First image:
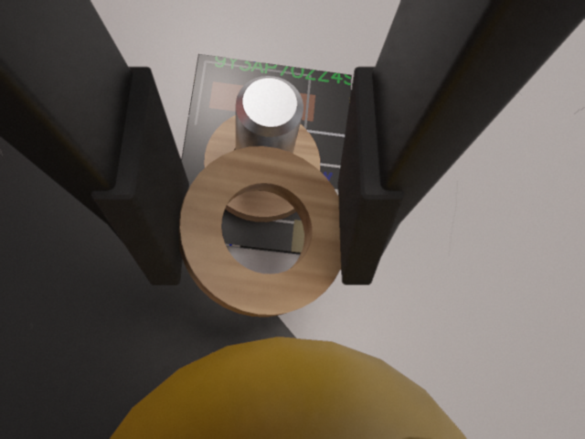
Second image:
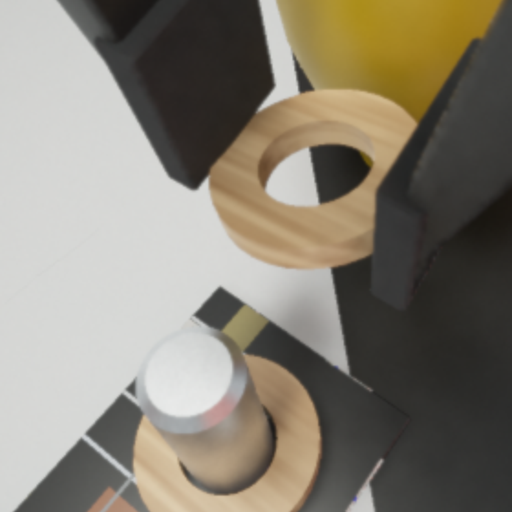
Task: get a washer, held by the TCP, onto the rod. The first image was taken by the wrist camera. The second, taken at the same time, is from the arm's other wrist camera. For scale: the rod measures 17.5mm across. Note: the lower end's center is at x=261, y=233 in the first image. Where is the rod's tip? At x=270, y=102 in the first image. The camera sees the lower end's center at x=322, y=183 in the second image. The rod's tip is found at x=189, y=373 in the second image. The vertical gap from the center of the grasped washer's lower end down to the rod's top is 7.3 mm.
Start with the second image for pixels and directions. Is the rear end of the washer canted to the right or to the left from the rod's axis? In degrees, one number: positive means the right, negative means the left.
-5

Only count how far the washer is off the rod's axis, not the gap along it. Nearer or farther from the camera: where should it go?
nearer

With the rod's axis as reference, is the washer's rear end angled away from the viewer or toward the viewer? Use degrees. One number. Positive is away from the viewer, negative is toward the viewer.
10
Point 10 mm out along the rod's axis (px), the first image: x=272, y=80
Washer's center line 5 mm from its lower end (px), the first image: x=267, y=228
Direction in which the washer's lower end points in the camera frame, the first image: [-0.29, 0.23, 0.93]
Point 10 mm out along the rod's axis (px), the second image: x=175, y=348
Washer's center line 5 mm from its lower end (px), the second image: x=316, y=163
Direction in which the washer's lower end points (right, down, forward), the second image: [0.15, 0.68, 0.72]
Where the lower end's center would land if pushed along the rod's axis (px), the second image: x=324, y=207
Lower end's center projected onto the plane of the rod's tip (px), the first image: x=260, y=242

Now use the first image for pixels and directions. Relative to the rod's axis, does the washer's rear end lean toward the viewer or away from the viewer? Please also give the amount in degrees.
Toward, 1°
